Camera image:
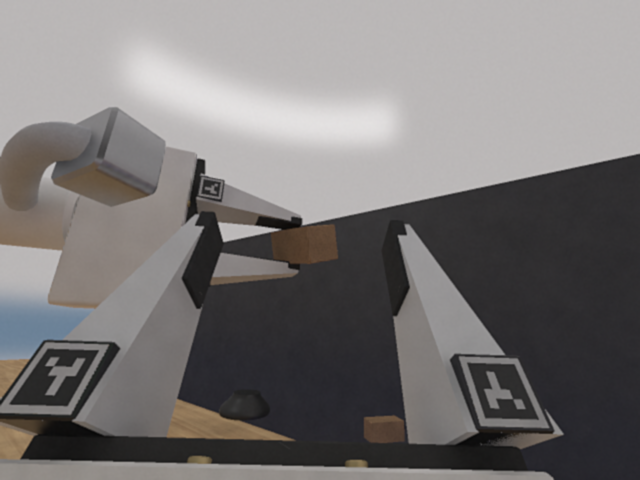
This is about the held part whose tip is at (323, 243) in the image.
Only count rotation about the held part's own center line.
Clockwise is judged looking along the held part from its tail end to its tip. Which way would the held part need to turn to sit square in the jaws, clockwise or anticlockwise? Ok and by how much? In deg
18 degrees anticlockwise
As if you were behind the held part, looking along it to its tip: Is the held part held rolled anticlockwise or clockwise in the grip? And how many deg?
18 degrees clockwise
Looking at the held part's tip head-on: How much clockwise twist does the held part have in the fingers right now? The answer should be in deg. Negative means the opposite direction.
-18
